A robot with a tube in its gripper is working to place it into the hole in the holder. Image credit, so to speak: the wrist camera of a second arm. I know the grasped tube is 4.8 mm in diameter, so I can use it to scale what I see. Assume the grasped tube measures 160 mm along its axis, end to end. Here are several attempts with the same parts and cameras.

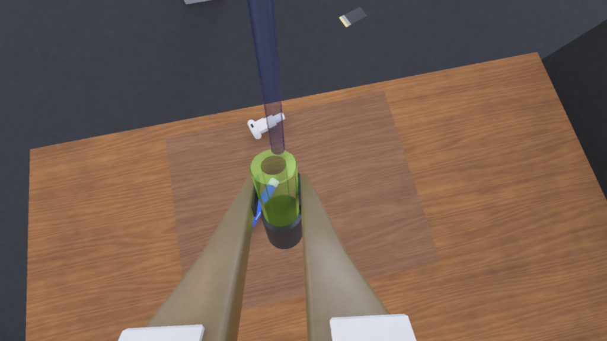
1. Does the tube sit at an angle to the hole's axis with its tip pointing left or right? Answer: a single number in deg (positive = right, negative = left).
-0.6
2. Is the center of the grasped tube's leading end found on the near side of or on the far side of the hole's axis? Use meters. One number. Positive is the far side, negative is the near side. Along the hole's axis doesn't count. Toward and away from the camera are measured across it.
0.0043
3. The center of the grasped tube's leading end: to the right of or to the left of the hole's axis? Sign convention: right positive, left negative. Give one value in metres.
0.0023
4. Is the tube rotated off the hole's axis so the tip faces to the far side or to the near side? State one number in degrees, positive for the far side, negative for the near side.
5.7
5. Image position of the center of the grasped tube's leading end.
(278, 149)
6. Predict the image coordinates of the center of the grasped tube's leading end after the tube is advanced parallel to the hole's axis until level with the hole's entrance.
(278, 154)

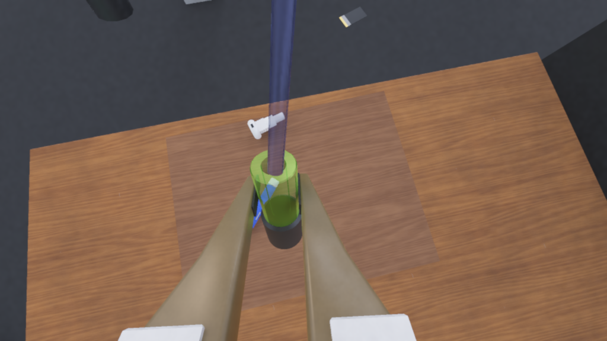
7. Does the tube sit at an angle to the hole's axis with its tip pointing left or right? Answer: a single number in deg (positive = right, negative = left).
-10.4
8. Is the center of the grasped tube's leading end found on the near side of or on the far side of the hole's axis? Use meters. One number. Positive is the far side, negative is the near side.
-0.0068
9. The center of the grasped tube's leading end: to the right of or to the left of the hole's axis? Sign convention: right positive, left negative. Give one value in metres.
0.0002
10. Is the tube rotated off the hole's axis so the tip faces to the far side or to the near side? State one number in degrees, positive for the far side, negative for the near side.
-14.5
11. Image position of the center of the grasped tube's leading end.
(275, 171)
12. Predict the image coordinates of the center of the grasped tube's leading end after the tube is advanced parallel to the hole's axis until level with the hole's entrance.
(276, 180)

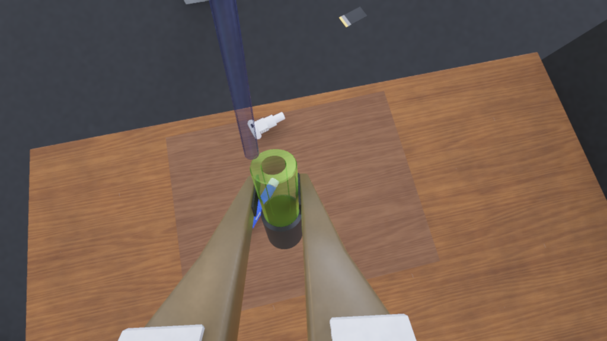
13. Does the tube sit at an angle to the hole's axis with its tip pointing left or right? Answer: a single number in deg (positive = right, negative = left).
-3.4
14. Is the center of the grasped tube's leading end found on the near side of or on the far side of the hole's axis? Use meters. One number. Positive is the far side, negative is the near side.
0.0039
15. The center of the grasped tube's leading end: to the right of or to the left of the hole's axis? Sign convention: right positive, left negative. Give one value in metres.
-0.0061
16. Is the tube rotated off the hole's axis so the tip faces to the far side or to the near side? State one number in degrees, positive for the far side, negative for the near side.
1.0
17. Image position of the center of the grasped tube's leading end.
(251, 154)
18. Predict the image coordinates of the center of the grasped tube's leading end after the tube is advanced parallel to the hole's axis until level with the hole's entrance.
(253, 160)

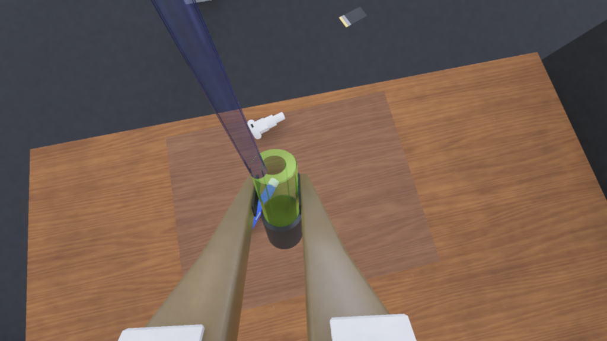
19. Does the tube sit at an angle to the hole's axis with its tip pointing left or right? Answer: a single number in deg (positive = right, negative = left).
5.9
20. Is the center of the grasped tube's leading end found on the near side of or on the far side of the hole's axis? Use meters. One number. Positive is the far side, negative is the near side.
-0.0077
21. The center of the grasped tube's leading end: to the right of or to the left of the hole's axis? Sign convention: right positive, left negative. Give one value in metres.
-0.0048
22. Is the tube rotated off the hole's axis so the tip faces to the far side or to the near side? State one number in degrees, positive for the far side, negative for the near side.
7.1
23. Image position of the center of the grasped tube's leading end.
(258, 171)
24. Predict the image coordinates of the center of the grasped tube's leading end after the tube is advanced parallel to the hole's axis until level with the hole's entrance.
(262, 186)

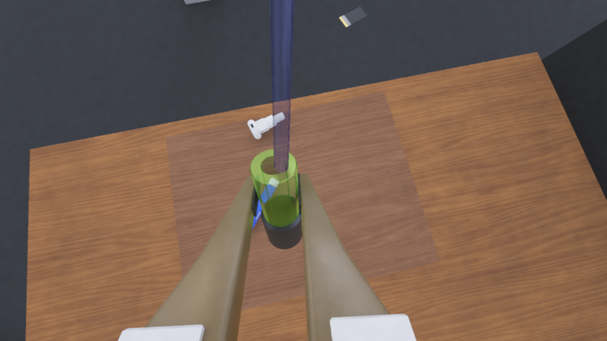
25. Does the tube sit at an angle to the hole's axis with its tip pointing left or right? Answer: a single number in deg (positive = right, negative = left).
-6.3
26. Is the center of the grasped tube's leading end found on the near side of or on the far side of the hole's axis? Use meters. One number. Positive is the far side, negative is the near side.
-0.0026
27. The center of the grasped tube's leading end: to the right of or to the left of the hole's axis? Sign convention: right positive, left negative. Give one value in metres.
0.0024
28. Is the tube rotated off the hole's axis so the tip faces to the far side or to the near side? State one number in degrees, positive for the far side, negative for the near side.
-8.6
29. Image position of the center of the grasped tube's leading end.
(281, 167)
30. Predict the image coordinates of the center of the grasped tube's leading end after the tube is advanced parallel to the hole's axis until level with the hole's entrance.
(281, 169)

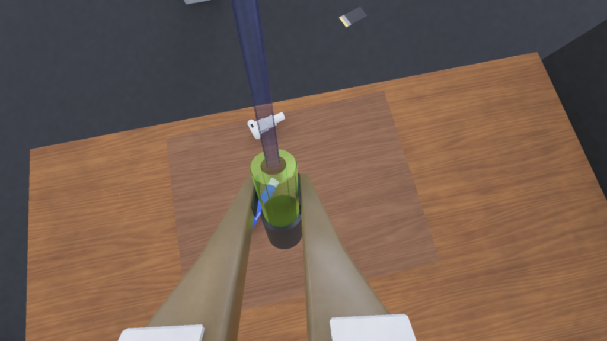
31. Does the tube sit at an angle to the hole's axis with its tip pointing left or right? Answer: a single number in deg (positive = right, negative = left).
0.0
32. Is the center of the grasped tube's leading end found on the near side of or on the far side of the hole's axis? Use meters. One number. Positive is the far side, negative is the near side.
0.0000
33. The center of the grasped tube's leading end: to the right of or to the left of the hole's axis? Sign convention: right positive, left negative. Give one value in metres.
0.0000
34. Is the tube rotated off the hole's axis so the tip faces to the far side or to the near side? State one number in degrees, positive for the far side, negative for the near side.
0.0
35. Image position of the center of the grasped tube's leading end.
(273, 164)
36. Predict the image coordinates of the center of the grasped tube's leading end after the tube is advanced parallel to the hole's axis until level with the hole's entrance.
(273, 164)
